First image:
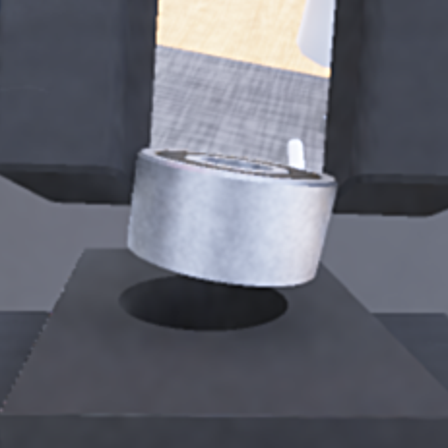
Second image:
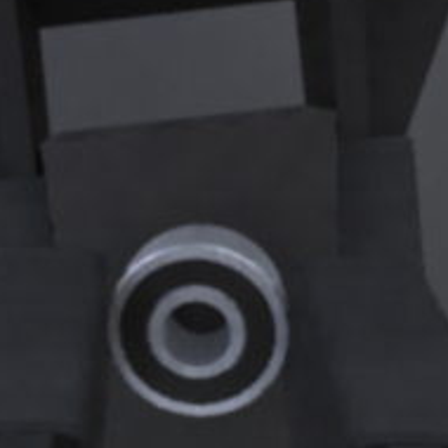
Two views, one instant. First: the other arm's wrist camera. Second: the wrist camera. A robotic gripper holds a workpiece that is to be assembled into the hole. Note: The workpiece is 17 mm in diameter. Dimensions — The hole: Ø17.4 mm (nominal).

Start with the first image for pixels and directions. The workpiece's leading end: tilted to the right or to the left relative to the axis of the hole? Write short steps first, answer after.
Leading end at (220, 254)
10 mm back along its center line: (241, 140)
If it were straight, that would be at (225, 139)
The difference has a component of 16.2 px to the right
At about 11.95 px/mm, that's 16.2 / 11.95 = 1.4 mm
Its tail end leans asin(1.4 / 10) = 8° that way, so its leading end points to the left
Answer: Left
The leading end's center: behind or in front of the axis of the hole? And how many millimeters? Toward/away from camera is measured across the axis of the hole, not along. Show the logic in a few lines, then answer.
The first image: leading end at (220, 254), hole at (202, 299)
The second image: leading end at (200, 305), hole at (209, 331)
Let g be the gap along the axis, d the offset away from the first image's camera, and s the offset to the right in the first image
s ≈ 1.6 mm
In the first image it looks 4.1 mm out along the axis: 0.94 g + 0.33 d = 4.1
In the second image it looks -2.8 mm out along the axis: 0.37 g + 0.9 d - 0.23 s = -2.8
Solving: g = 6.2 mm, d = -5.3 mm
Answer: In front, 5.3 mm
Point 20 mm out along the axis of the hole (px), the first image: (208, 93)
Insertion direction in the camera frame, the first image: [0.01, 0.93, 0.36]
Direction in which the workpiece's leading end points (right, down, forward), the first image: [-0.13, 0.92, 0.36]
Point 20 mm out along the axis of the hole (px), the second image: (231, 414)
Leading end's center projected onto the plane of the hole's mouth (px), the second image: (196, 287)
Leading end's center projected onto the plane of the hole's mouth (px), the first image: (217, 317)
